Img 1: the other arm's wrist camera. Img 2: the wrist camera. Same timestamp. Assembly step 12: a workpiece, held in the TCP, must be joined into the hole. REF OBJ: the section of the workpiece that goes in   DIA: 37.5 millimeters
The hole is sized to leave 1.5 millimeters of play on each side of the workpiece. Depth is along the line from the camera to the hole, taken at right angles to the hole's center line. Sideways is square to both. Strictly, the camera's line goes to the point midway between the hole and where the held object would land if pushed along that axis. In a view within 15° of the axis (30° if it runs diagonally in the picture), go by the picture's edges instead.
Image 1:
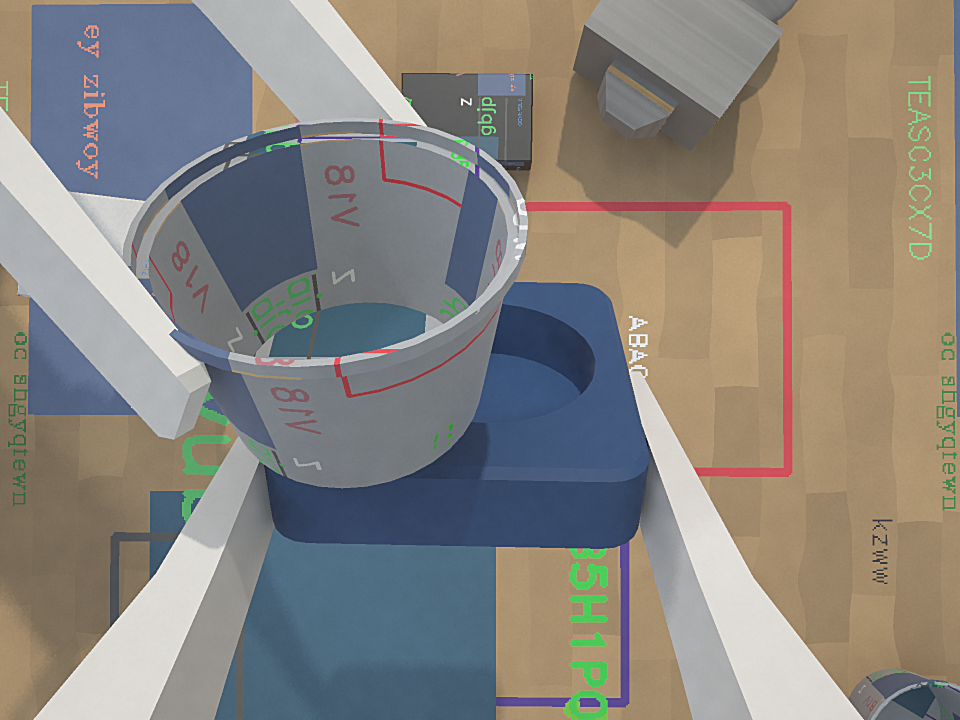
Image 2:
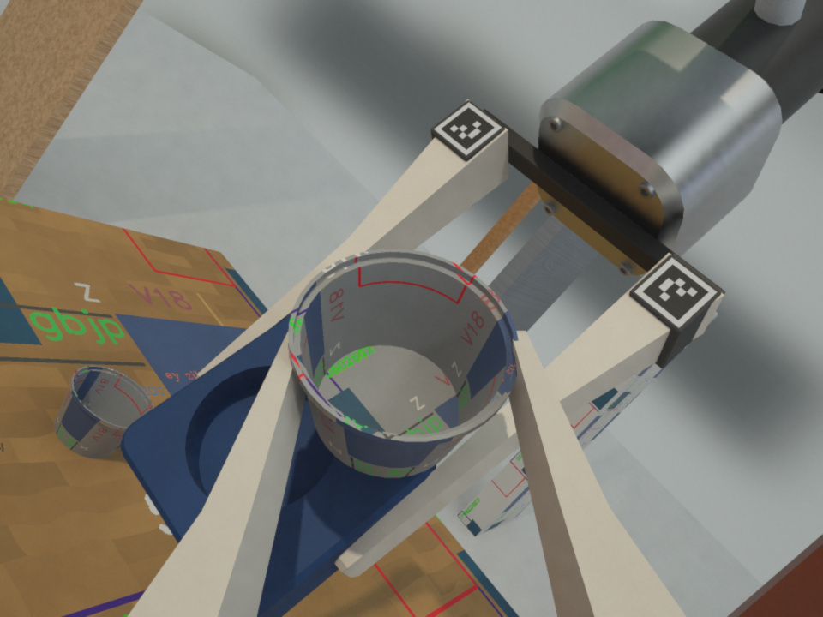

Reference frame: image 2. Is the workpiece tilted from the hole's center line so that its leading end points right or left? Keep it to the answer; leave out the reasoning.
left

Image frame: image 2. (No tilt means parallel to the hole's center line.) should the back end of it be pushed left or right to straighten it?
left

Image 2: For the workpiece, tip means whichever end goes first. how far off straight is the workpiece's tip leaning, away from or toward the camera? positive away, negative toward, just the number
-2°

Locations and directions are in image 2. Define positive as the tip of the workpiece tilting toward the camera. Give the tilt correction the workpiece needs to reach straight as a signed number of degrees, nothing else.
-2

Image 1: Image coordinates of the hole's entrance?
[486, 356]

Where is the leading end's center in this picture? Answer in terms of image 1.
[358, 386]

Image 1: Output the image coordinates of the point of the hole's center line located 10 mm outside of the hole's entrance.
[488, 310]

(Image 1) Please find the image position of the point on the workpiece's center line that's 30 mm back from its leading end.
[329, 227]

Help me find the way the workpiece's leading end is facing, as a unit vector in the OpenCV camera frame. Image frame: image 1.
[0.02, 0.70, 0.72]

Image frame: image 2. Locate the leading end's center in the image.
[388, 407]

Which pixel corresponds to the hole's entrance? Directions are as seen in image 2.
[262, 435]

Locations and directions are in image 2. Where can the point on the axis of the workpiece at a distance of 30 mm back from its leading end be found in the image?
[405, 338]

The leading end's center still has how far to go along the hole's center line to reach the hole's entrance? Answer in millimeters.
12.2 mm

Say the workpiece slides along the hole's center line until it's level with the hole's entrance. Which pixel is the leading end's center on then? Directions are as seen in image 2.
[391, 425]

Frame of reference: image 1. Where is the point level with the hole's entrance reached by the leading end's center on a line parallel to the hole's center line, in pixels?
[362, 448]

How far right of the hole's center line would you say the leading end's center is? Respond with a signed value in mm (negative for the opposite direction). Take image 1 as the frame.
-21.7
